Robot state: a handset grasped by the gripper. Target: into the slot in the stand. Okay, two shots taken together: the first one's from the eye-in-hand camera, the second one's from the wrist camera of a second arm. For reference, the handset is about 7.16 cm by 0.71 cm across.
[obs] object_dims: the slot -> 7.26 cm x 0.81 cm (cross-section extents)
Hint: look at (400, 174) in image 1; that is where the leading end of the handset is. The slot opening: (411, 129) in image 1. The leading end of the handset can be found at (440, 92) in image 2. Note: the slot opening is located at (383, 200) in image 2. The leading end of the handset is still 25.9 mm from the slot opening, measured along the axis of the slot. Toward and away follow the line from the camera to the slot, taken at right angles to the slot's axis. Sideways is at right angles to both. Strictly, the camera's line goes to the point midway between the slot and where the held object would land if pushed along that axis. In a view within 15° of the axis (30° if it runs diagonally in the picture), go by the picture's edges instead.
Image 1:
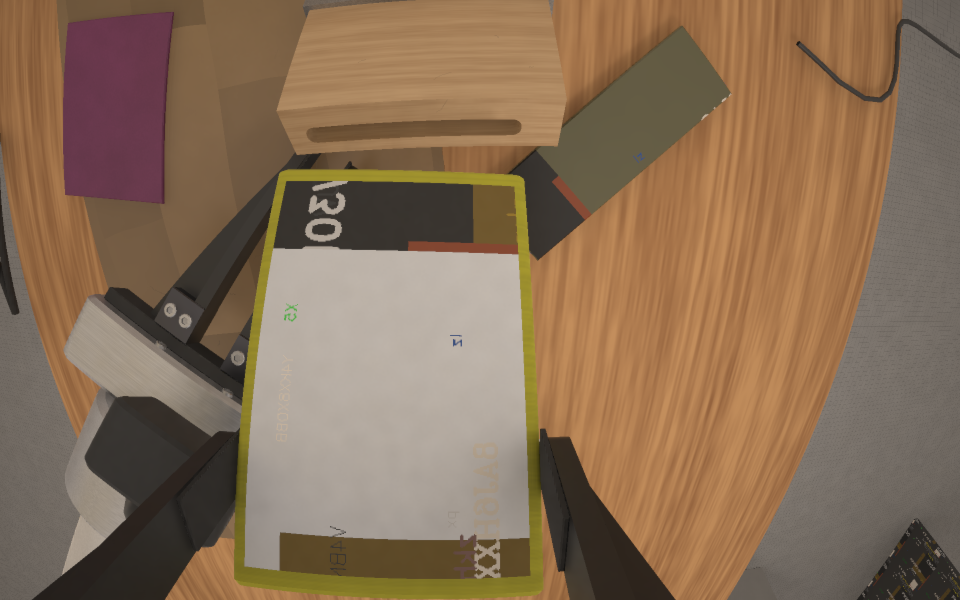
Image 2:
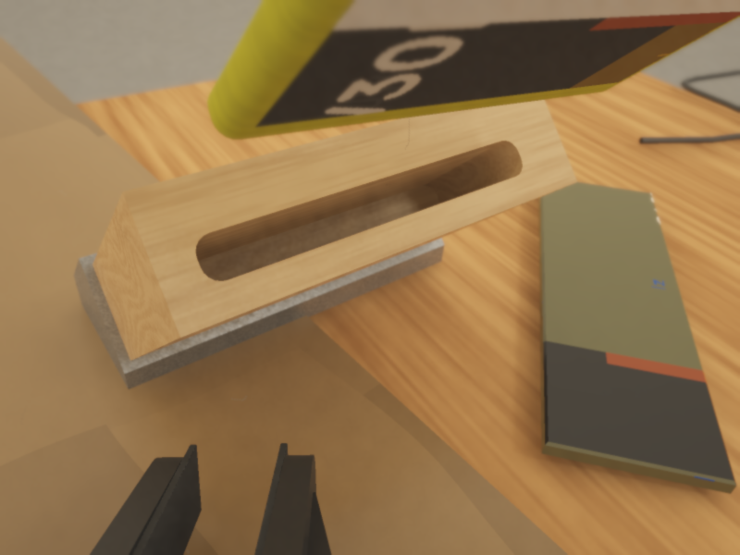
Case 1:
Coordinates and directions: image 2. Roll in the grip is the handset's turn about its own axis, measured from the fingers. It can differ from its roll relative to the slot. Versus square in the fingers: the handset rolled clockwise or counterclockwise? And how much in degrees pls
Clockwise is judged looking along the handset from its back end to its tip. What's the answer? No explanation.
6° clockwise

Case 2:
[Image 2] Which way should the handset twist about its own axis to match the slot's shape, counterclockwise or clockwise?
Counterclockwise
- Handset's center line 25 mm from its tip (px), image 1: (394, 251)
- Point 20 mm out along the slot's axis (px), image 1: (407, 177)
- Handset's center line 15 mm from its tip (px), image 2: (507, 41)
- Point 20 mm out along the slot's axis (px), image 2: (445, 164)
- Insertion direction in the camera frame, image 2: [-0.45, 0.18, 0.88]
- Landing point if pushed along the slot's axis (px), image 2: (361, 153)
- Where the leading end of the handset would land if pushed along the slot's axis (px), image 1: (406, 110)
